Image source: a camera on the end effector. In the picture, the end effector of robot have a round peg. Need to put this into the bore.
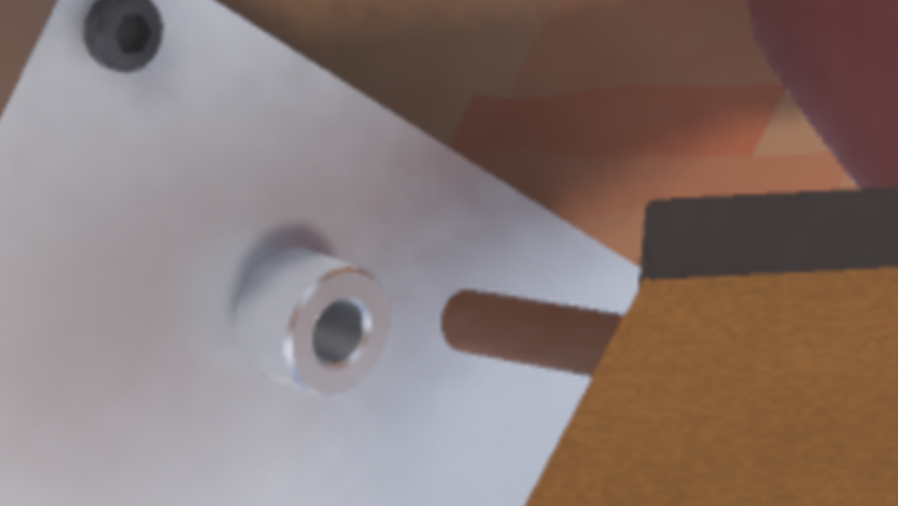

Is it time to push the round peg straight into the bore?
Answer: No. Tilt the round peg's tail end 6° down in the image and 9° away from the camera, pivoting on its tip. Move the round peg 4.1 mm down in the image and 14.2 mm away from the camera. Then guide it straight in.
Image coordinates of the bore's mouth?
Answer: [341, 333]
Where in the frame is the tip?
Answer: [466, 320]
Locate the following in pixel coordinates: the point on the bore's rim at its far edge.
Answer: [364, 341]
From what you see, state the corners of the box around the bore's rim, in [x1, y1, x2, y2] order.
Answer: [316, 301, 367, 365]
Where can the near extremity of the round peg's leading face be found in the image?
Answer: [442, 311]
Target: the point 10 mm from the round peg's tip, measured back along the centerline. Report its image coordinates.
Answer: [561, 337]
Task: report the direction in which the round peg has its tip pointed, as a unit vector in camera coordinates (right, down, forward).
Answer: [-0.73, -0.12, 0.67]
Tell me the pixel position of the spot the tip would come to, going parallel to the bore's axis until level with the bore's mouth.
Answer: [231, 233]
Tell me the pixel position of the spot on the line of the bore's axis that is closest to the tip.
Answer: [570, 422]
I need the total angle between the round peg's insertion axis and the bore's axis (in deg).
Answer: 11°
